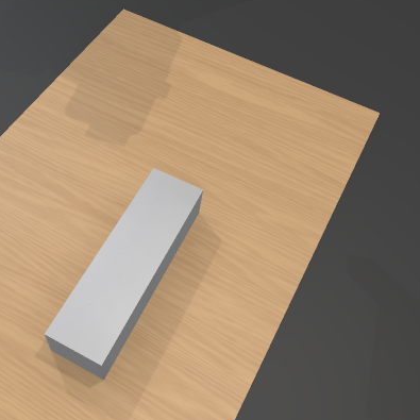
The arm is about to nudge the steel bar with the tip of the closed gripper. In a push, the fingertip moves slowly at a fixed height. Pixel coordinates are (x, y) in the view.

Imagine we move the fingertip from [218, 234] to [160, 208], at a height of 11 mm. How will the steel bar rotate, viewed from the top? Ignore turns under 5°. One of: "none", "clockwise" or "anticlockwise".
anticlockwise
